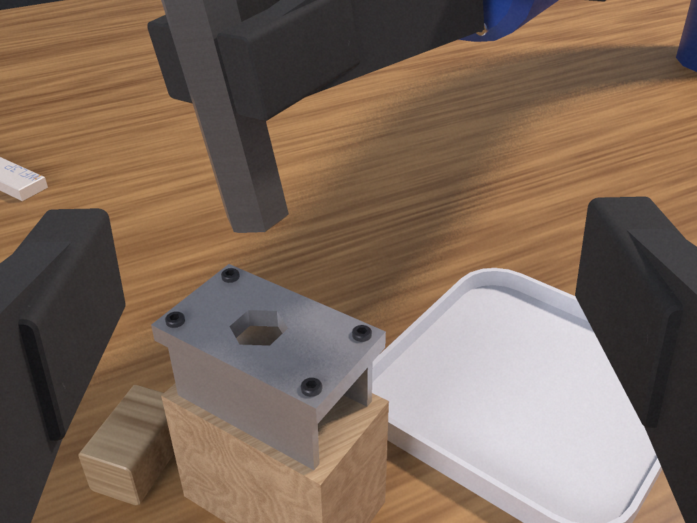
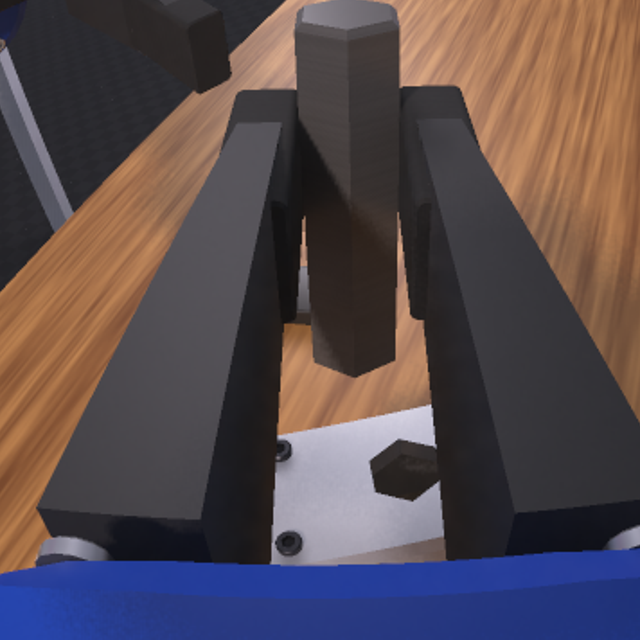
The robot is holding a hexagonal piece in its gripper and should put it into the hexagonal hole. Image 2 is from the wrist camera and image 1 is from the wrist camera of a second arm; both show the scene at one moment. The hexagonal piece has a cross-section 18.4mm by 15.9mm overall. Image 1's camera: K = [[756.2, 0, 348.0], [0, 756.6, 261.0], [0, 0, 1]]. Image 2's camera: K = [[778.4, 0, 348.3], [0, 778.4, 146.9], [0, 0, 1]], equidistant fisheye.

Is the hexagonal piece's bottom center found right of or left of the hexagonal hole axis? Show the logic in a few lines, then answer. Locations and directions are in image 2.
Bottom at (354, 349), hexagonal hole at (405, 469)
Gap along the axis ≈ 44.9 mm
Pushed straight in, it lands at (381, 469)
Its miss has a component of 23.6 px left
Scale that way ≈ 4.16 px/mm
Offset = 23.6 / 4.16 = 5.7 mm
=> left

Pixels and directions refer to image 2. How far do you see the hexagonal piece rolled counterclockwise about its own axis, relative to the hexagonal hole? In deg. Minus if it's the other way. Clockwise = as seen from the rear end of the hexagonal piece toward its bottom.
-7

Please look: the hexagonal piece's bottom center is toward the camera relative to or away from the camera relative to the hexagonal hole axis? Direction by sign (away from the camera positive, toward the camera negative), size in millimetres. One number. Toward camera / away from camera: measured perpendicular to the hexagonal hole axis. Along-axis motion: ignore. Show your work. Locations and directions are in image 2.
Image 2: bottom at (354, 349), hexagonal hole at (405, 469)
Image 1: bottom at (258, 218), hexagonal hole at (258, 327)
Let g be the gap along the axis, d the offset away from image 2's camera, and s the offset to the right in image 2
s ≈ -5.7 mm
In image 2 it looks 25.5 mm out along the axis: 0.54 g + 0.84 d + 0.02 s = 25.5
In image 1 it looks 30.1 mm out along the axis: 0.74 g - 0.49 d + 0.46 s = 30.1
Solving: g = 45.2 mm, d = 1.4 mm
=> +1.4

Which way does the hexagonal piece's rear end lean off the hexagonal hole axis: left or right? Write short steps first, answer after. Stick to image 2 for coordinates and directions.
Bottom at (354, 349)
50 mm back along its center line: (349, 127)
If it were straight, that would be at (308, 142)
The difference has a component of 43.5 px right
At about 6.14 px/mm, that's 43.5 / 6.14 = 7.1 mm
Its rear end leans asin(7.1 / 50) = 8° that way, so its bottom points left
=> right

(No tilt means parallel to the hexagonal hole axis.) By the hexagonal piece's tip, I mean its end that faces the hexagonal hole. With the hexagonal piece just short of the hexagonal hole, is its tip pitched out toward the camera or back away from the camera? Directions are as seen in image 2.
Out toward the camera

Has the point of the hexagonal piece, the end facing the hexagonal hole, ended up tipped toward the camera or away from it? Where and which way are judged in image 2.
Toward the camera
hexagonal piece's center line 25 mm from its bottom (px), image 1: (236, 139)
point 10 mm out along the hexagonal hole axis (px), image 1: (256, 303)
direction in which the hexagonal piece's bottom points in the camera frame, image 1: [0.16, 0.80, 0.58]
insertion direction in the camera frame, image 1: [0.01, 0.79, 0.61]
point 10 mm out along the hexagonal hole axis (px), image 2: (401, 446)
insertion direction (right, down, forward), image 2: [0.15, 0.83, 0.54]
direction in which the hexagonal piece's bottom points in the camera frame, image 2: [0.02, 0.88, 0.48]
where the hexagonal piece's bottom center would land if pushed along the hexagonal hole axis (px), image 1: (269, 336)

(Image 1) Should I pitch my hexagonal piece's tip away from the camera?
Yes.

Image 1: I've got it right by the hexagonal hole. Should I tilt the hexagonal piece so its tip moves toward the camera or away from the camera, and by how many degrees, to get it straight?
Tip away from the camera, 3°
